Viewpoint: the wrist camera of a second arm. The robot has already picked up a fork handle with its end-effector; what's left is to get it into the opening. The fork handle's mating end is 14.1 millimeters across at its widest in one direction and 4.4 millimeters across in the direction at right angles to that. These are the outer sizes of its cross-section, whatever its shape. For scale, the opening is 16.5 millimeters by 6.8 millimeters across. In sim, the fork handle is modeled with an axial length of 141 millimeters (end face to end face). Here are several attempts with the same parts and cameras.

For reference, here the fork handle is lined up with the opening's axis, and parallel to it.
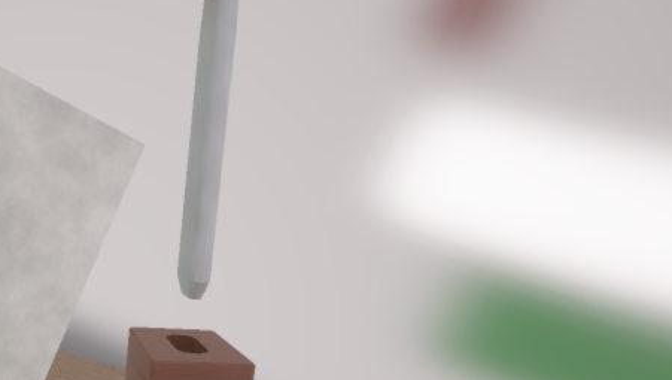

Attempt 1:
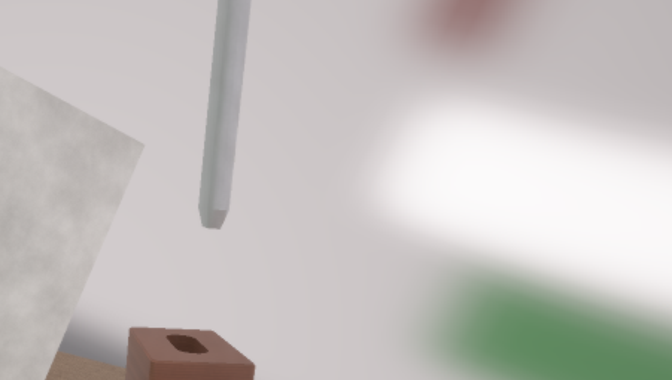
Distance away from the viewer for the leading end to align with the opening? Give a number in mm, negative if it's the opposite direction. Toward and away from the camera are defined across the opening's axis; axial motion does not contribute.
-4.7
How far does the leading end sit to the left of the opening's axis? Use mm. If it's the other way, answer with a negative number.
-2.7
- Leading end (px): (211, 227)
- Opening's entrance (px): (186, 343)
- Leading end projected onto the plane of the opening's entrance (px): (199, 340)

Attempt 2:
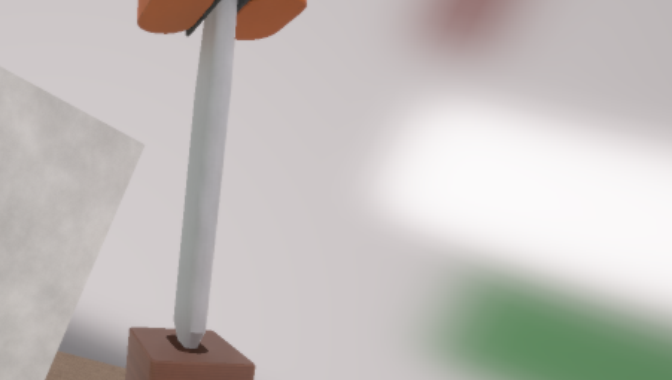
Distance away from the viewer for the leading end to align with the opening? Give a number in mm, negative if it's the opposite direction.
0.7
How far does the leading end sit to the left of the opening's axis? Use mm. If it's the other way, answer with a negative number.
-0.2
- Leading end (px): (187, 343)
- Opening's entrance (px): (186, 343)
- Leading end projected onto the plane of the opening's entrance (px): (187, 344)

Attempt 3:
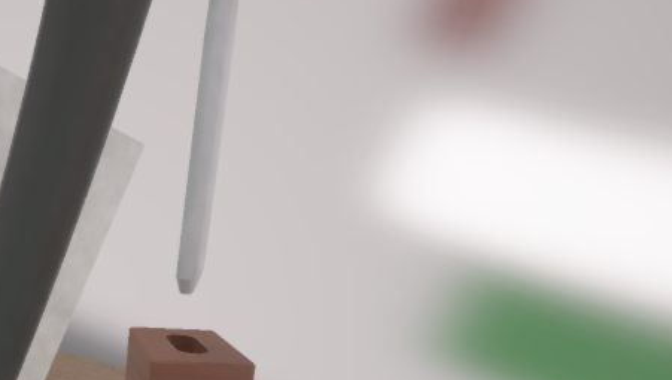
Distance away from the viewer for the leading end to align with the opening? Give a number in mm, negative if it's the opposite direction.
-5.8
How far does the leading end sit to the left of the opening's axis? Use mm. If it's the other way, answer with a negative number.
0.7
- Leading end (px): (188, 289)
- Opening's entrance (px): (186, 343)
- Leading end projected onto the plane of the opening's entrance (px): (183, 337)

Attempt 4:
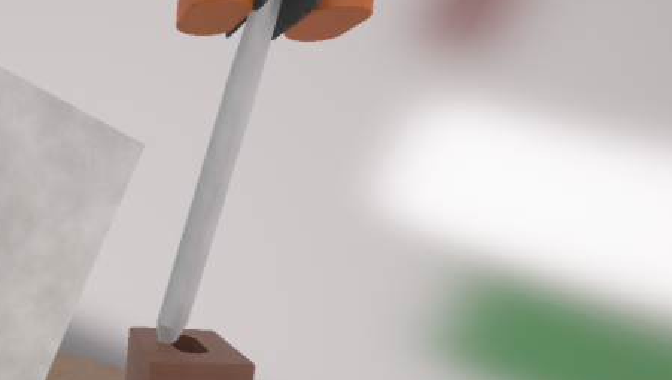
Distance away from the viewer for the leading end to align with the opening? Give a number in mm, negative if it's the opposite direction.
1.4
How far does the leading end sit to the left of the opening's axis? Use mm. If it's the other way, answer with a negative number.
4.0
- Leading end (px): (167, 340)
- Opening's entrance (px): (186, 343)
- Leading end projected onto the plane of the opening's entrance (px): (167, 343)

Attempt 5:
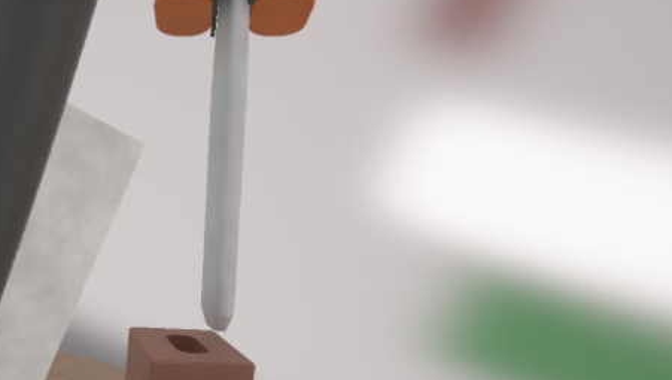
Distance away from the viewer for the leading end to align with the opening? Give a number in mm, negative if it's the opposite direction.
-9.1
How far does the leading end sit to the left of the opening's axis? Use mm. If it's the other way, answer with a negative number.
-5.9
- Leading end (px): (215, 327)
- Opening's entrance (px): (186, 343)
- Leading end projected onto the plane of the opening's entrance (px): (214, 337)

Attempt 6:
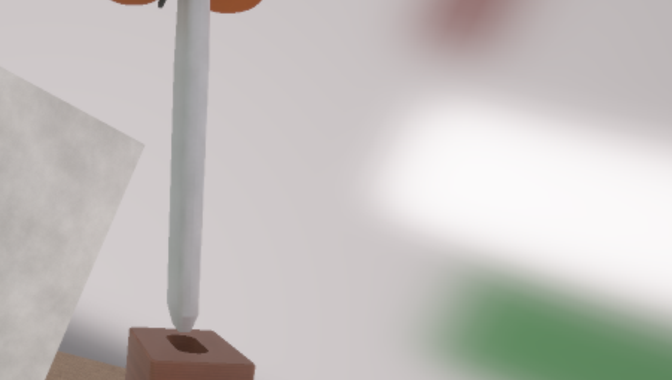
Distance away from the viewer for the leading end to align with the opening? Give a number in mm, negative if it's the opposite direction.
3.2
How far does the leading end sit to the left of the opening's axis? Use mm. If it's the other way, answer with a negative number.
1.3
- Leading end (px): (181, 326)
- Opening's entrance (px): (186, 343)
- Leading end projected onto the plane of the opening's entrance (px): (179, 346)

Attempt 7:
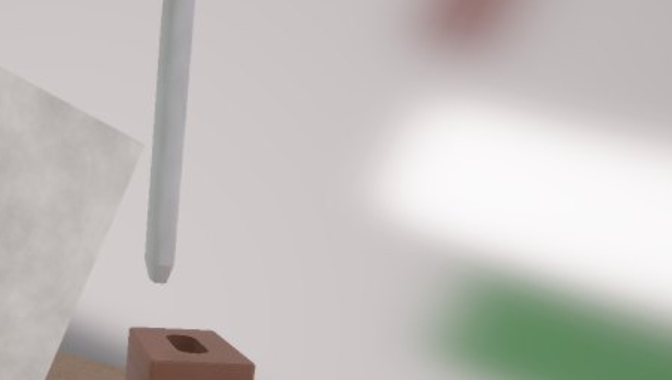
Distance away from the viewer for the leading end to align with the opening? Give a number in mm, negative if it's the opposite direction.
1.8
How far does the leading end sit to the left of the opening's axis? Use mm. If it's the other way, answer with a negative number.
7.2
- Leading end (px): (157, 280)
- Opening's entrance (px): (186, 343)
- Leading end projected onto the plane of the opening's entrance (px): (152, 342)
